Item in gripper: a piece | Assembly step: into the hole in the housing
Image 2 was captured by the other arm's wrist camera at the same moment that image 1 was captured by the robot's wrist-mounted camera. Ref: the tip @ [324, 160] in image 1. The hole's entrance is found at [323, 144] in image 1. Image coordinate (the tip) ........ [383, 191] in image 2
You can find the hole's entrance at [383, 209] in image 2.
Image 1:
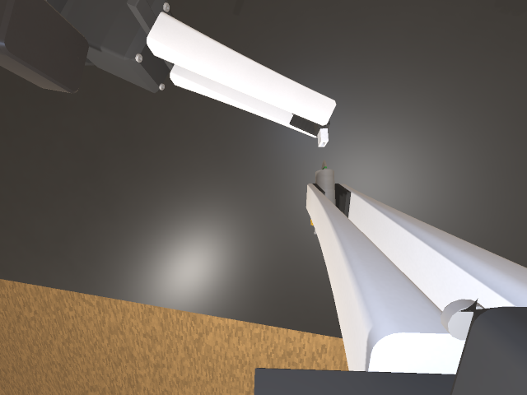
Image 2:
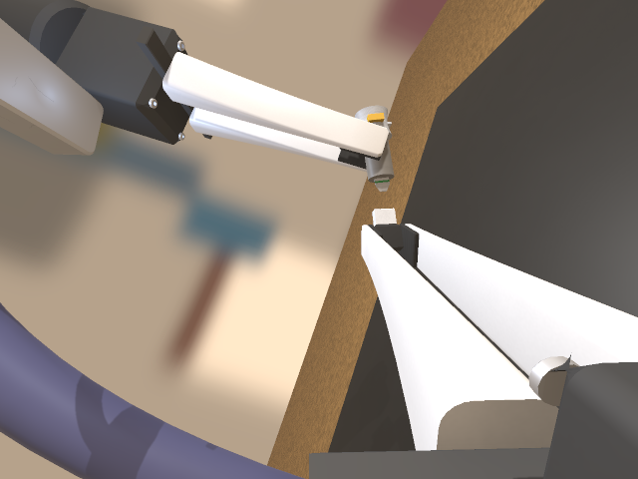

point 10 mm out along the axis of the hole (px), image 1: [324, 158]
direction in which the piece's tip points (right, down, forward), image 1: [0.01, -0.99, 0.16]
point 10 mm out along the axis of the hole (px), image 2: [381, 193]
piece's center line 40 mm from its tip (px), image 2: [373, 127]
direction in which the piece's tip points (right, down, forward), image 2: [0.09, 0.98, -0.20]
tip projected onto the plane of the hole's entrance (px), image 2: [385, 209]
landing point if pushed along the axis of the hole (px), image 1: [322, 145]
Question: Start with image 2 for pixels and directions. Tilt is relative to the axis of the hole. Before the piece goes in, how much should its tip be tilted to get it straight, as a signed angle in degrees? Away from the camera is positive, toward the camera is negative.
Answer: -3.3°
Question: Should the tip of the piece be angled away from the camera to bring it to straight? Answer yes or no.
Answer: no
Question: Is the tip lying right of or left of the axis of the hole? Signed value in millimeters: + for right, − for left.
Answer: 1.3
